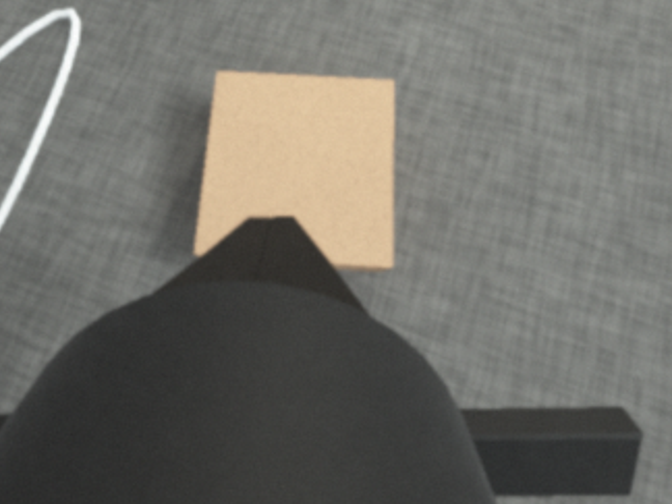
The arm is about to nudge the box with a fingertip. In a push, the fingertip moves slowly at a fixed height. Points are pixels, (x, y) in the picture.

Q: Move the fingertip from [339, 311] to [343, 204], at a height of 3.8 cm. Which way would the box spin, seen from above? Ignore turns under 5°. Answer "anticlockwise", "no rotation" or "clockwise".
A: anticlockwise
